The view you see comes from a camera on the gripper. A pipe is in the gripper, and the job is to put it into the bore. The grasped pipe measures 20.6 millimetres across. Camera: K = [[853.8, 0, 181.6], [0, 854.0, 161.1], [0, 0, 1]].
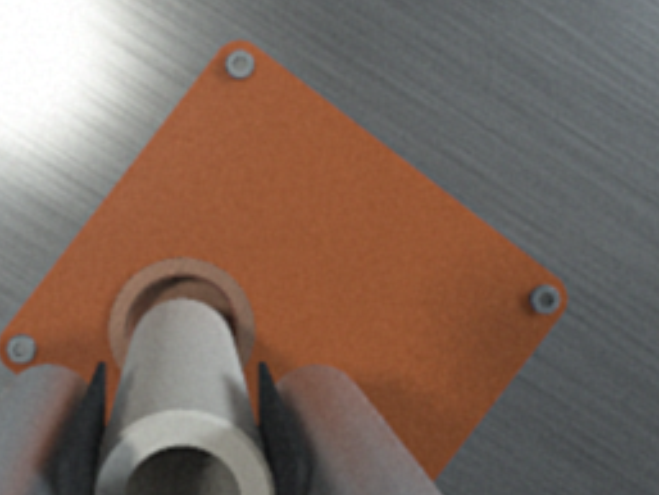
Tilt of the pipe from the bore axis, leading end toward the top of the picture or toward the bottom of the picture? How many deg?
0°
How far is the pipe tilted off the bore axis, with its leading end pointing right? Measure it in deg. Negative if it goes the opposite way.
0
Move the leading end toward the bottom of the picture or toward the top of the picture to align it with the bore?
Up
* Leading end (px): [182, 350]
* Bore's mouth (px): [181, 330]
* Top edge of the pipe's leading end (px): [182, 299]
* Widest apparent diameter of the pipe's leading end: 103 px
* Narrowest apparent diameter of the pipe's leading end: 102 px
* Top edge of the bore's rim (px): [181, 277]
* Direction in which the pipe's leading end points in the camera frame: [0.00, 0.00, 1.00]
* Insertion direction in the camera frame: [0.00, 0.00, 1.00]
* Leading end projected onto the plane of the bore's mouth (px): [182, 336]
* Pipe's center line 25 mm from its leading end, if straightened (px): [182, 383]
